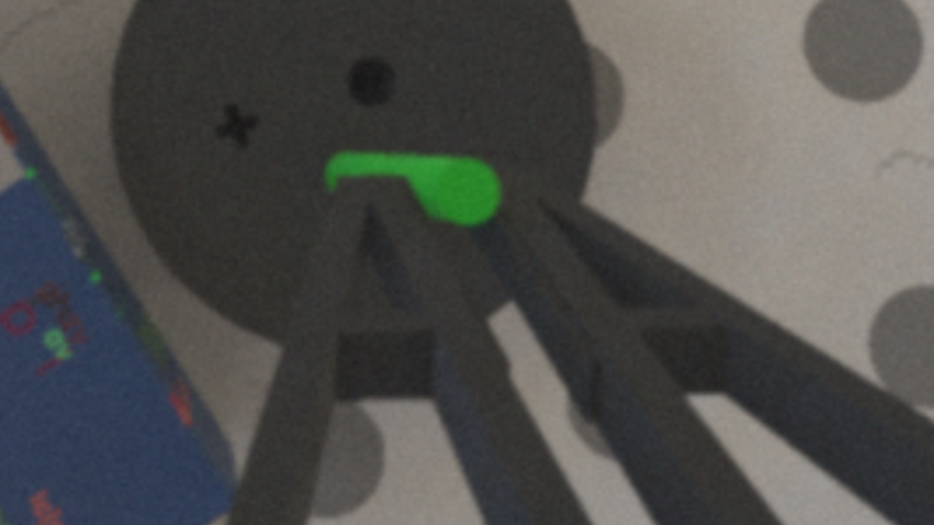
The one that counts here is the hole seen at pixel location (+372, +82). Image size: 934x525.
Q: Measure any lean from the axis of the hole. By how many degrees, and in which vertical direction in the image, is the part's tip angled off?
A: 4° down
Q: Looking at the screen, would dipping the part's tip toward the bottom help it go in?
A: No
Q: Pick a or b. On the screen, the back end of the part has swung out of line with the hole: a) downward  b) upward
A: b
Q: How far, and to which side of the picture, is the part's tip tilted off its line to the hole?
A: 3° to the left
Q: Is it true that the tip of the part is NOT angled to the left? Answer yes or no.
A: no
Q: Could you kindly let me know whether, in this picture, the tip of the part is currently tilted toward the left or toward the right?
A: The tip is tilted toward the left.
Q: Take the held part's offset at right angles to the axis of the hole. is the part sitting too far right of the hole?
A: no
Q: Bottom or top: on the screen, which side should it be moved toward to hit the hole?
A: top
